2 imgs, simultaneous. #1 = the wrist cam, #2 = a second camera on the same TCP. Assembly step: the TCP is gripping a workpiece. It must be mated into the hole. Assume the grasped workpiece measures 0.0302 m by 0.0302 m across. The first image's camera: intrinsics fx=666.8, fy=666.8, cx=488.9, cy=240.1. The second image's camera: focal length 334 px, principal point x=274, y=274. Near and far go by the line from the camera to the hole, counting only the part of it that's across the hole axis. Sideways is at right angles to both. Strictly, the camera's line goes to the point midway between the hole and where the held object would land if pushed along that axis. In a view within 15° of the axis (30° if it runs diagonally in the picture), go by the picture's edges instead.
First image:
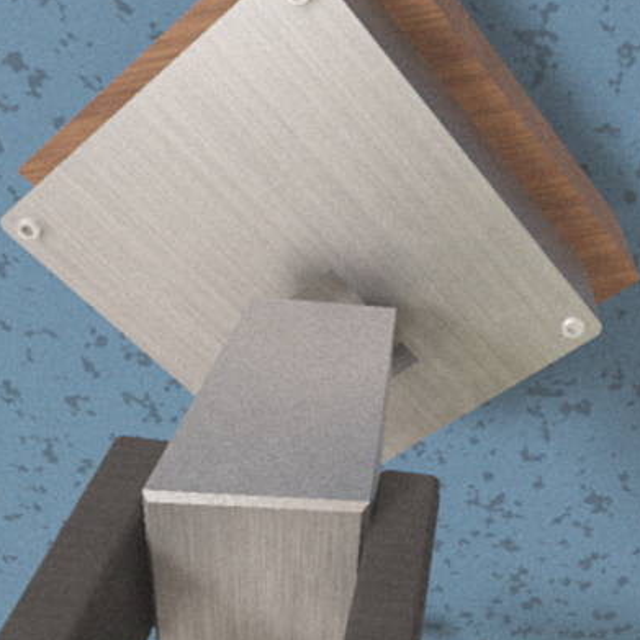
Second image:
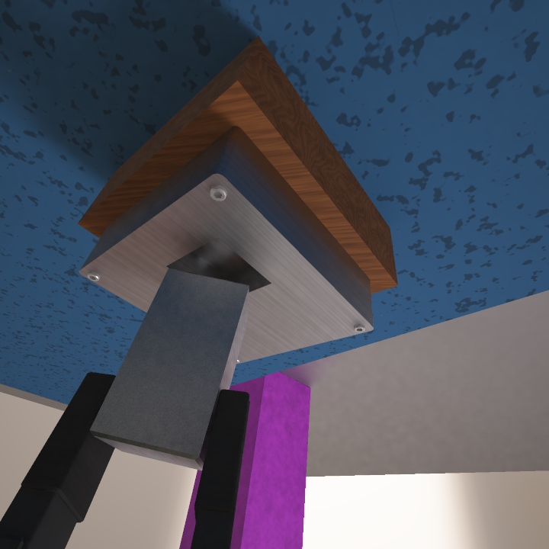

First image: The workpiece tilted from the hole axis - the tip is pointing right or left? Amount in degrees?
3° left
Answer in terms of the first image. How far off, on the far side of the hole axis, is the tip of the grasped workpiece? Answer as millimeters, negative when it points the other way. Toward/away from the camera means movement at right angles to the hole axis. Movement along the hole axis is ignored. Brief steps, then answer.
The first image: tip at x=323, y=359, hole at x=327, y=349
The second image: tip at x=211, y=296, hole at x=219, y=274
Let g be the gap along the axis, d the offset away from the first image's camera, and s the offset to the right in the first image
s ≈ 0.0 mm
In the first image it looks 2.5 mm out along the axis: 0.6 g + 0.8 d = 2.5
In the second image it looks 9.3 mm out along the axis: 0.8 g - 0.6 d - 0.05 s = 9.3
Solving: g = 8.9 mm, d = -3.6 mm
Answer: -3.6
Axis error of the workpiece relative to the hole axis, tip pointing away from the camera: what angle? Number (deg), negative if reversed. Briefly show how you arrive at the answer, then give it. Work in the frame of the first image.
If it were straight, the workpiece would be seen about 38° from end-on
It's seen about 34° from end-on
Its back end leans 38 - 34 = 4° toward the camera, so its tip points away from the camera
Answer: +4
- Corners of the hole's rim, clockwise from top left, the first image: x=234, y=337, x=331, y=268, x=419, y=360, x=324, y=421
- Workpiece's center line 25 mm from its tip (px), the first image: x=301, y=433
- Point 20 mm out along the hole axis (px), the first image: x=305, y=403
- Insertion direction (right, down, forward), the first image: [0.01, -0.43, 0.90]
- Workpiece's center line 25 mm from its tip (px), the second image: x=190, y=354
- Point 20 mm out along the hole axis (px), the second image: x=207, y=316
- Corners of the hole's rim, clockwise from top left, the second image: x=166, y=266, x=217, y=237, x=271, y=283, x=220, y=304
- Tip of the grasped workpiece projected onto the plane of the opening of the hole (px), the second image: x=217, y=279
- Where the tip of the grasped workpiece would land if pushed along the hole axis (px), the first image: x=332, y=337
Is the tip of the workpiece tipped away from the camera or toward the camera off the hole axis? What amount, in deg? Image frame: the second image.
4° toward
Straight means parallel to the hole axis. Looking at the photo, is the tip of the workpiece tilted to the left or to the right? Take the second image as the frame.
To the right.
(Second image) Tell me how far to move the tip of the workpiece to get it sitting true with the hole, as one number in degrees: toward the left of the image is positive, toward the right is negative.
3°
